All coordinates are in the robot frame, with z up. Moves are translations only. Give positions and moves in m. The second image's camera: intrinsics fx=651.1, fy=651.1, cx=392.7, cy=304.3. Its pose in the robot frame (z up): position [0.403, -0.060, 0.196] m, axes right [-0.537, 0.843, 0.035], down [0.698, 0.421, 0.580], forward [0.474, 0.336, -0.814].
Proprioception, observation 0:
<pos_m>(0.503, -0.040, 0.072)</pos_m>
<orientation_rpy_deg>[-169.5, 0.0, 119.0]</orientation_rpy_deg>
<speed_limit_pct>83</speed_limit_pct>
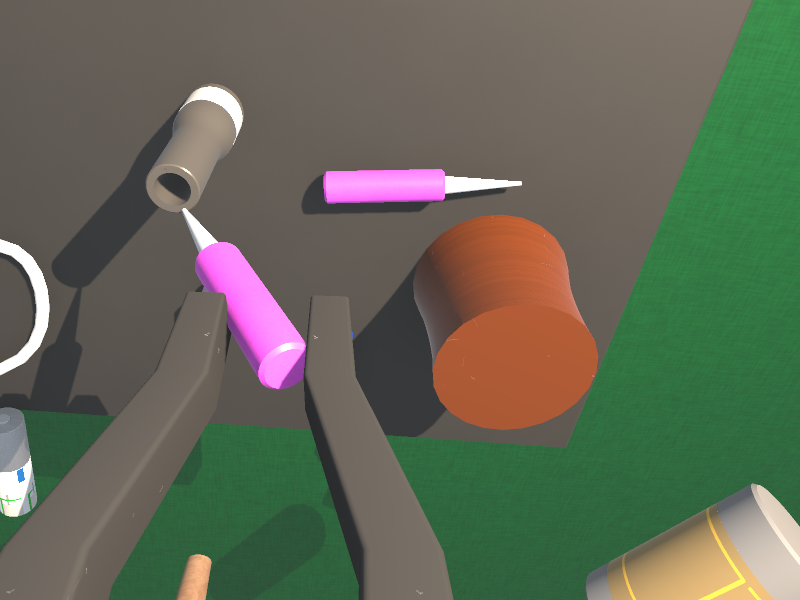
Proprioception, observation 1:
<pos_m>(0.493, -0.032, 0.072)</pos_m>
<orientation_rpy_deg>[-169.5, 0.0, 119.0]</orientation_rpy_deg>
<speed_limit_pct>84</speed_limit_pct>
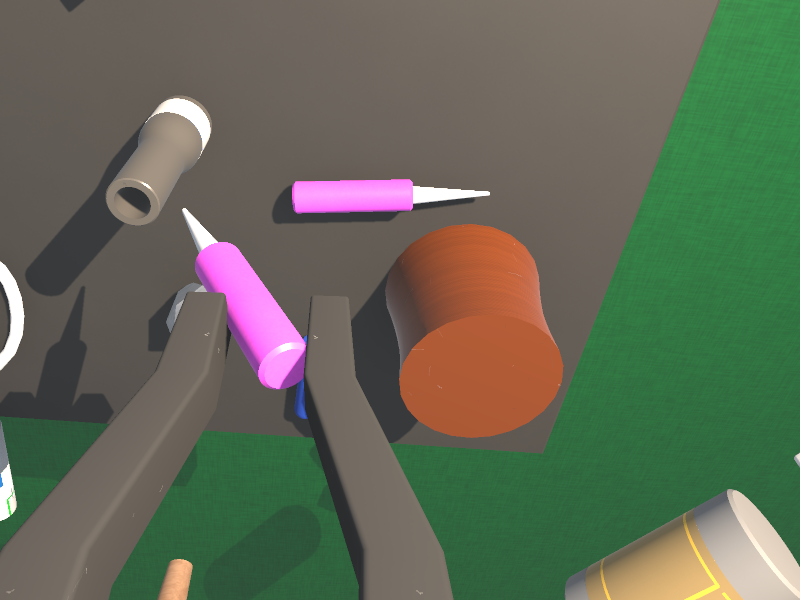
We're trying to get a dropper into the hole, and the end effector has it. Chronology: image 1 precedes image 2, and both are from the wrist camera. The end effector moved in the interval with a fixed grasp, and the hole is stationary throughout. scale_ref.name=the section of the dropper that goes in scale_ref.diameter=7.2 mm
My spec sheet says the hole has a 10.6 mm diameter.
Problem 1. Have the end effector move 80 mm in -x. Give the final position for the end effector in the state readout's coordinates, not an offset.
(0.413, -0.032, 0.072)

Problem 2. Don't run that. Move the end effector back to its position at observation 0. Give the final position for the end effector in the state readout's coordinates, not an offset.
(0.503, -0.040, 0.072)

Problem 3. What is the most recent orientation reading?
[-169.5, 0.0, 119.0]
